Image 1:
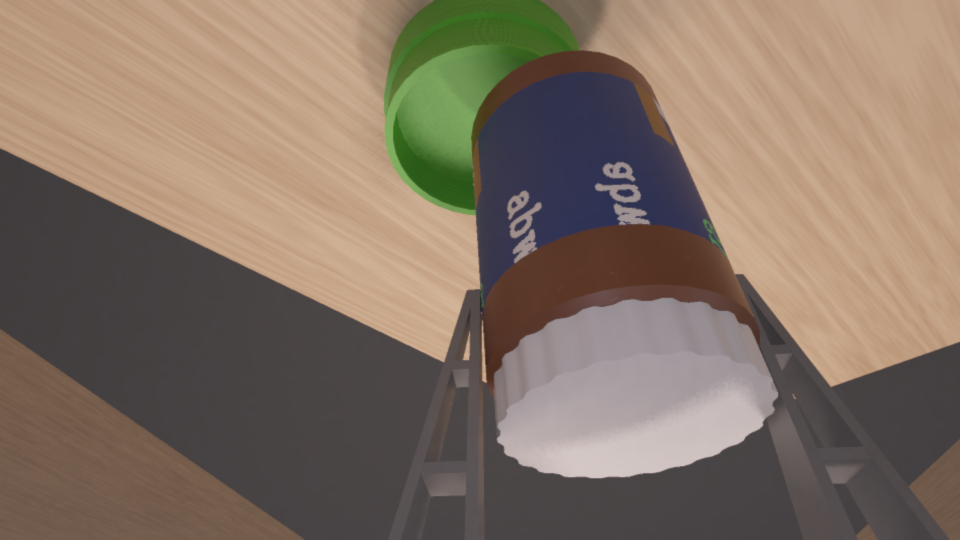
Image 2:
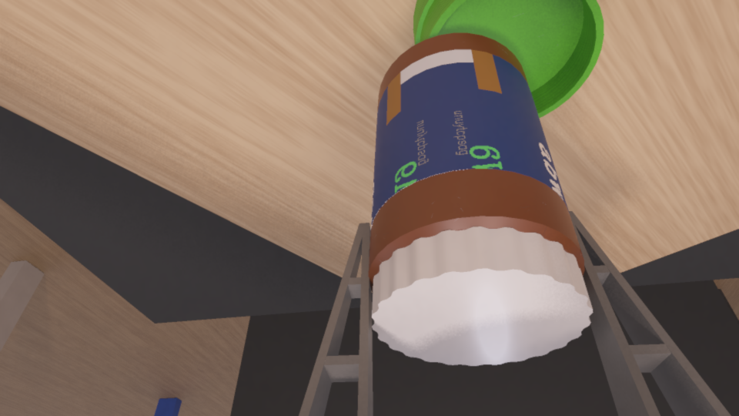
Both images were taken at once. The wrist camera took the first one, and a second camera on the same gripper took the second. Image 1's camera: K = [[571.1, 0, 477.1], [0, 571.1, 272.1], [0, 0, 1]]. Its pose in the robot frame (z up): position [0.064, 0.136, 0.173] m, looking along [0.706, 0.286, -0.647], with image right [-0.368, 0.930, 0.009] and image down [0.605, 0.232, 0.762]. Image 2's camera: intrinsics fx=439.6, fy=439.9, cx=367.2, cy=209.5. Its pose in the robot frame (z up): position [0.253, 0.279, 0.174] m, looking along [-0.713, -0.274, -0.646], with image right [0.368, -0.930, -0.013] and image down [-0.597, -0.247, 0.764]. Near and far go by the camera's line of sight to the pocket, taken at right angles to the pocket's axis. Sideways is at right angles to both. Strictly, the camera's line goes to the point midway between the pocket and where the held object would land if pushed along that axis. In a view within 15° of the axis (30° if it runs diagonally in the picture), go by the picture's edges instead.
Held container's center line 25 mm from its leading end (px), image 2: x=455, y=137
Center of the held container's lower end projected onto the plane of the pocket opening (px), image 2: x=447, y=83
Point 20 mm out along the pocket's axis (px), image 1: x=489, y=178
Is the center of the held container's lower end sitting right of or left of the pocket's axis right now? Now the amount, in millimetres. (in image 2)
Left, 27.3 mm
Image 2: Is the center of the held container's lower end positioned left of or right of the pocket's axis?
Left
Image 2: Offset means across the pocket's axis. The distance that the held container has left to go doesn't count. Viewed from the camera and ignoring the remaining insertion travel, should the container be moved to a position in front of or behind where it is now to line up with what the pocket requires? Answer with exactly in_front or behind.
in_front
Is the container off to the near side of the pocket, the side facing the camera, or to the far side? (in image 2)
far
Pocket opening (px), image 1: x=487, y=142
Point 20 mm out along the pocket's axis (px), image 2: x=519, y=88
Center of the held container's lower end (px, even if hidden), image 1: x=563, y=134
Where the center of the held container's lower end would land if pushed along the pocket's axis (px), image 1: x=559, y=114
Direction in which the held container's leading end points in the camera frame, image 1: [-0.05, -0.76, 0.65]
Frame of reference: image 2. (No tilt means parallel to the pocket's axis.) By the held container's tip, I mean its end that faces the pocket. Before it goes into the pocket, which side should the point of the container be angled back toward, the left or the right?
It should be angled back toward the left.
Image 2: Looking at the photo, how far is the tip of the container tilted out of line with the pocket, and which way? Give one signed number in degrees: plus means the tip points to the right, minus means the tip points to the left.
2°
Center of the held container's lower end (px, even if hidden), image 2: x=450, y=98
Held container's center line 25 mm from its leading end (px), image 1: x=575, y=184
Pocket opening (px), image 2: x=509, y=60
